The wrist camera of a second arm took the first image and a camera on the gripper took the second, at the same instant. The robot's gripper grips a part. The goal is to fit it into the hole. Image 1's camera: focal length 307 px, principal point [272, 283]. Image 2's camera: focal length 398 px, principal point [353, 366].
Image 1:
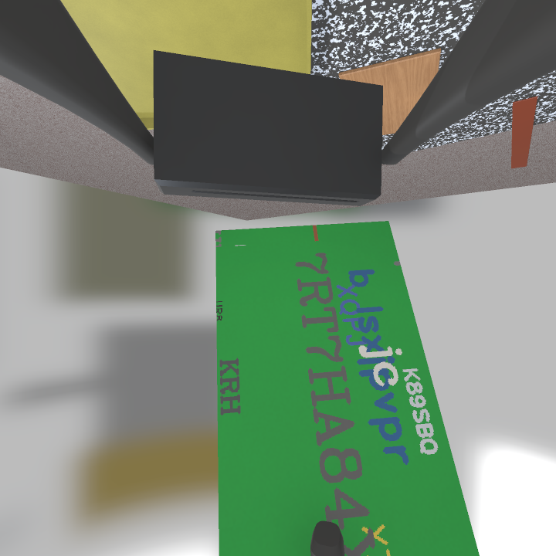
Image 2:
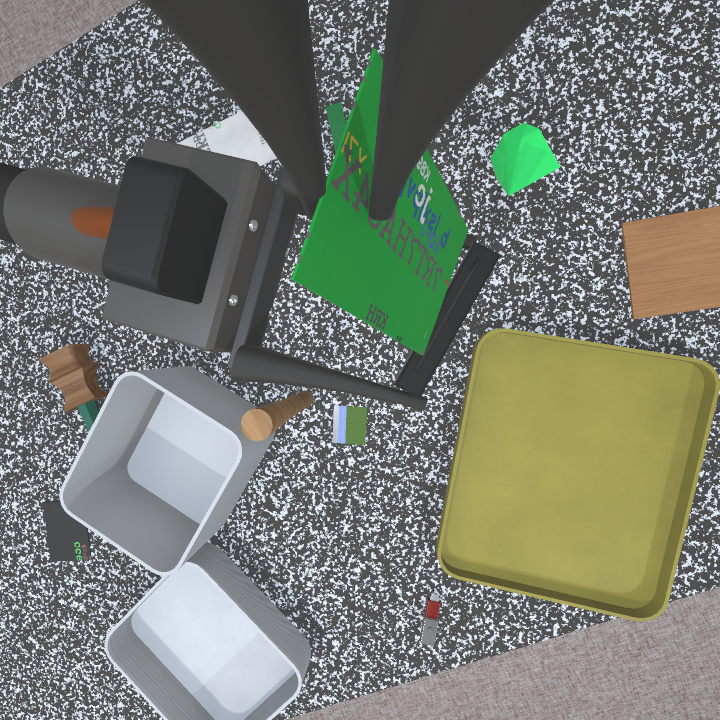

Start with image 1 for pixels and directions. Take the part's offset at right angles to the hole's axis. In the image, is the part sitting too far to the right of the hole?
Yes
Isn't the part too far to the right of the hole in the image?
Yes
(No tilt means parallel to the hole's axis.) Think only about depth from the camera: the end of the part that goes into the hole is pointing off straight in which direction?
Away from the camera
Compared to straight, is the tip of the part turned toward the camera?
No
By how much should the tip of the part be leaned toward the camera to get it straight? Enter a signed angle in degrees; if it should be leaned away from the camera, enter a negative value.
24.5°
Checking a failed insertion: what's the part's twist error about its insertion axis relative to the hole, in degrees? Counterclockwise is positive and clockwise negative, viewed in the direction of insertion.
10.2°
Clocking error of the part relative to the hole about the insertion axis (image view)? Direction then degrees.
CCW 10.2 deg
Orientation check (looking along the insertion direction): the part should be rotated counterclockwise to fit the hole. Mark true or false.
False
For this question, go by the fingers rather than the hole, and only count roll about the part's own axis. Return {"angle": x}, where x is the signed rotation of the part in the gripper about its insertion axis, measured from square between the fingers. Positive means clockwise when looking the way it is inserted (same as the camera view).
{"angle": 23.1}
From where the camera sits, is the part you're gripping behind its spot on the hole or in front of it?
In front
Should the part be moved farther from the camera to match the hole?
Yes
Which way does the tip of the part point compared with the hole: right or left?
Left
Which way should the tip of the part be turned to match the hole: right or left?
Right
